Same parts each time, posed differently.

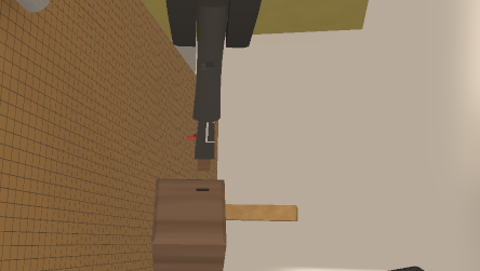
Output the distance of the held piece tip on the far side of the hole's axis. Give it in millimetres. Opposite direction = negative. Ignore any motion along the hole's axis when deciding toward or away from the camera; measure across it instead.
0
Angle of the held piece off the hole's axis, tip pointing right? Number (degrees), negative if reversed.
0
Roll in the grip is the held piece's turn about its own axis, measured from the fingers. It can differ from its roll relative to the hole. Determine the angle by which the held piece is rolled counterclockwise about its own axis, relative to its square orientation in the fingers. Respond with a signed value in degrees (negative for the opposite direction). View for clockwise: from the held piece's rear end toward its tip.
0
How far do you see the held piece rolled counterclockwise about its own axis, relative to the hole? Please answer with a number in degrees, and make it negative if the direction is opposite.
0
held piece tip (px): (203, 170)

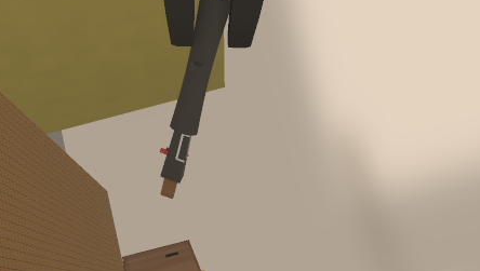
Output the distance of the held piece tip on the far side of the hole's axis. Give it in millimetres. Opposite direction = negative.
1
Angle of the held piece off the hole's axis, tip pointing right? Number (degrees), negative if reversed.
-12
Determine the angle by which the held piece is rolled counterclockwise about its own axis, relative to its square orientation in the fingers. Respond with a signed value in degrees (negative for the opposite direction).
-16
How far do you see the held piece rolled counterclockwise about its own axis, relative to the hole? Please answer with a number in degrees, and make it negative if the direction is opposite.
-35
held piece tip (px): (166, 196)

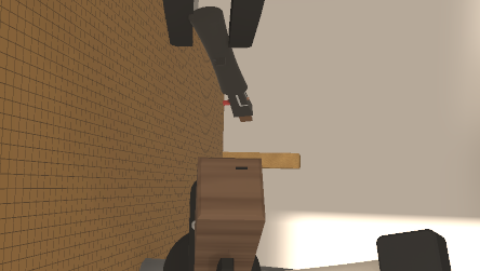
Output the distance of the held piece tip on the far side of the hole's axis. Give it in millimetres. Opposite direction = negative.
6
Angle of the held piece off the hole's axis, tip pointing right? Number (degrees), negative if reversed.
12
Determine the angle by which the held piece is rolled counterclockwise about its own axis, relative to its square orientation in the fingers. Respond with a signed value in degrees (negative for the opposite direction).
2
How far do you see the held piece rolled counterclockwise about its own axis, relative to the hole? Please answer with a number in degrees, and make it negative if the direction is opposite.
0
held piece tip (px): (246, 120)
